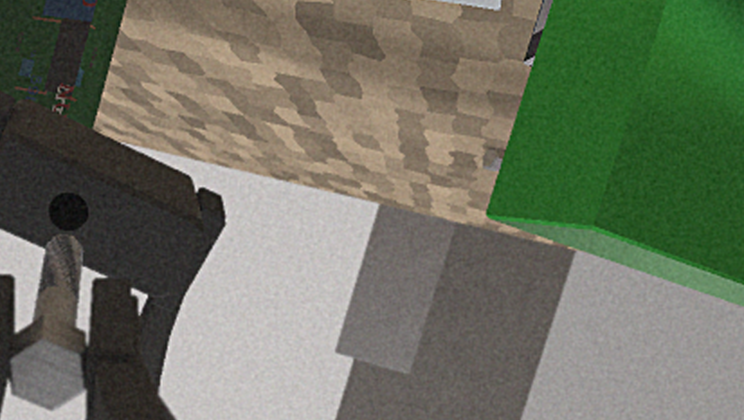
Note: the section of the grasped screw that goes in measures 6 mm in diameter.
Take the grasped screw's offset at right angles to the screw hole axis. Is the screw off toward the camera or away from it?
away
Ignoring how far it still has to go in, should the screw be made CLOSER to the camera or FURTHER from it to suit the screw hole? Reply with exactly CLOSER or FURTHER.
CLOSER
